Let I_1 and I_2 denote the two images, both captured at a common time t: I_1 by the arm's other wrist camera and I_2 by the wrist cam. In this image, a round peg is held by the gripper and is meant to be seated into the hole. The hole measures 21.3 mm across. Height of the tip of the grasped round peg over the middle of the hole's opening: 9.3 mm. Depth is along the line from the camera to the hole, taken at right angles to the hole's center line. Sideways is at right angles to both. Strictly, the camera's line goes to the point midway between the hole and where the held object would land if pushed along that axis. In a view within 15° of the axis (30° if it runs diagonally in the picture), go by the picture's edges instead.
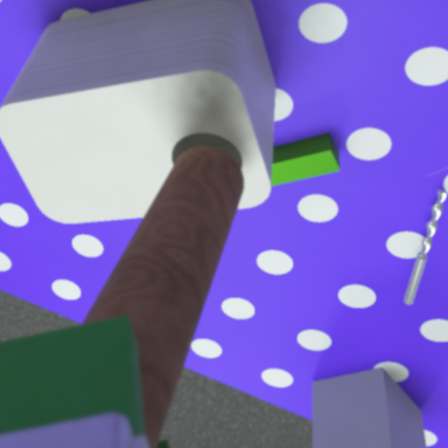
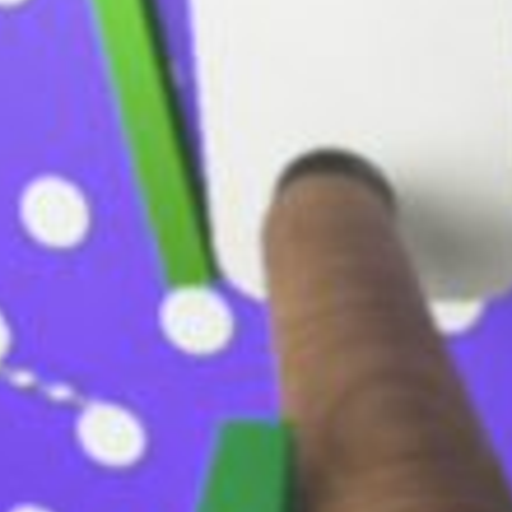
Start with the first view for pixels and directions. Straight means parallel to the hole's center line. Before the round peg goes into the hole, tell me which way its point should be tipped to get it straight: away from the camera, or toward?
Toward
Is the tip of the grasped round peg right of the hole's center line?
yes
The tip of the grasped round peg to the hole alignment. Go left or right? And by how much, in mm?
1.3 mm left
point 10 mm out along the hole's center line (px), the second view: (320, 229)
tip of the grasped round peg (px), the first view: (207, 179)
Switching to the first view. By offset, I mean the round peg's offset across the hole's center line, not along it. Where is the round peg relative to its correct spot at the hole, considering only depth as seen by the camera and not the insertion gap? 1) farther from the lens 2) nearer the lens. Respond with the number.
2
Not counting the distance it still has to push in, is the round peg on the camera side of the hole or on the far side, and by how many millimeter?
On the camera side, 1.2 mm.
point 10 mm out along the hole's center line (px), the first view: (202, 183)
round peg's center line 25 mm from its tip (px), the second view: (341, 292)
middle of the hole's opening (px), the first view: (206, 160)
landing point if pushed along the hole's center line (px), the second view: (338, 218)
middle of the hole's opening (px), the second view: (334, 209)
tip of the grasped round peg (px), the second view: (326, 237)
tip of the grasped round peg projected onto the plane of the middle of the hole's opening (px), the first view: (211, 158)
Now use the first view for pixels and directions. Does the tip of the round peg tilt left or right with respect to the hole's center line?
right
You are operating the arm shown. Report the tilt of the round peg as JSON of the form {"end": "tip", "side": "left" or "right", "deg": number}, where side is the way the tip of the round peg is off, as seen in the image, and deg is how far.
{"end": "tip", "side": "right", "deg": 7}
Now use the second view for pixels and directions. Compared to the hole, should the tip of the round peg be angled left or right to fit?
Right.
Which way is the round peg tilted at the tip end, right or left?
Left
